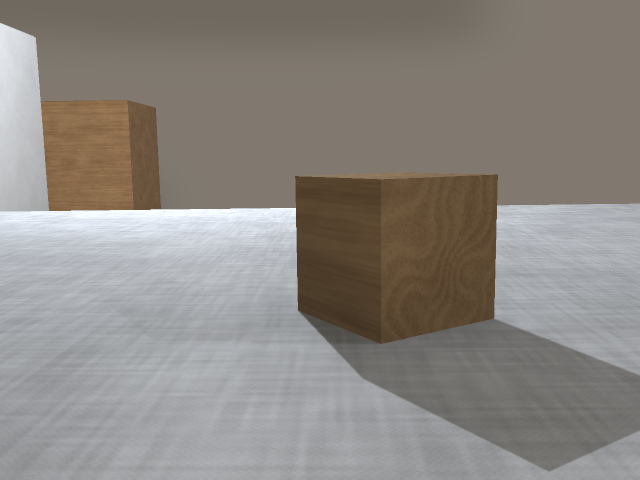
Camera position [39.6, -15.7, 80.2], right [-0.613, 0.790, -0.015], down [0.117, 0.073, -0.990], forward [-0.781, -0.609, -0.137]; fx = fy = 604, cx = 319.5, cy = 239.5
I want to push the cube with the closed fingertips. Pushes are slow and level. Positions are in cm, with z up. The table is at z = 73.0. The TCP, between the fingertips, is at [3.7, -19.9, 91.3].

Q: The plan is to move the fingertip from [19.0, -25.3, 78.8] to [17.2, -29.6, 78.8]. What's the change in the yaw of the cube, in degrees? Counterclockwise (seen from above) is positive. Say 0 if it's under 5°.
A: -10

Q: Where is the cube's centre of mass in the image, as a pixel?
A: [392, 245]
